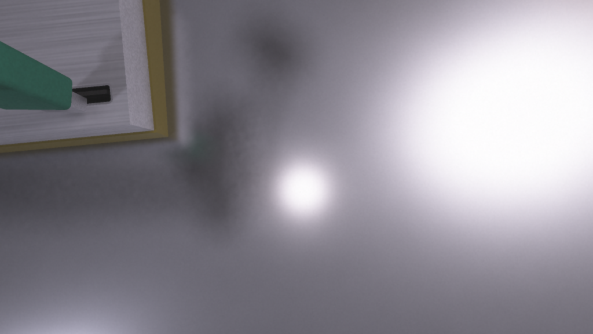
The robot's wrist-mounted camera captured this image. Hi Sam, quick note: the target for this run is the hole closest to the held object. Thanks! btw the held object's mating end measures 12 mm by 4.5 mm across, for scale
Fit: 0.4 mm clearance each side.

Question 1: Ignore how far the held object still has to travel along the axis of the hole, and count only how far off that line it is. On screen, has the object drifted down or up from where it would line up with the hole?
Down
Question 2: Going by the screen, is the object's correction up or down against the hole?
The correction is up on the screen.
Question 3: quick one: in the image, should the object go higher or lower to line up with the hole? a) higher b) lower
a
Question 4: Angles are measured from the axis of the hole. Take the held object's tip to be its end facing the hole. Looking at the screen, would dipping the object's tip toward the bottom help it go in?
No
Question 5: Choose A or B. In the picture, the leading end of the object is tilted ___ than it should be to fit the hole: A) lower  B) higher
A
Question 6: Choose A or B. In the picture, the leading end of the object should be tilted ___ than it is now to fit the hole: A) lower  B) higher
B
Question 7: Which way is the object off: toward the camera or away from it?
Away from the camera, 3 mm.
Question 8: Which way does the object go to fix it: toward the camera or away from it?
Toward the camera, 3 mm.
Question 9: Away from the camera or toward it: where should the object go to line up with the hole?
Toward it
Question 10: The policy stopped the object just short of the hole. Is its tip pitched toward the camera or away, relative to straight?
Its tip is pitched away from the camera.
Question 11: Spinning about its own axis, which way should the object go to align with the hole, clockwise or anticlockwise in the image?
It should go anticlockwise.
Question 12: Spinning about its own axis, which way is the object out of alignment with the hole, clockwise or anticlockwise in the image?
It's out clockwise.
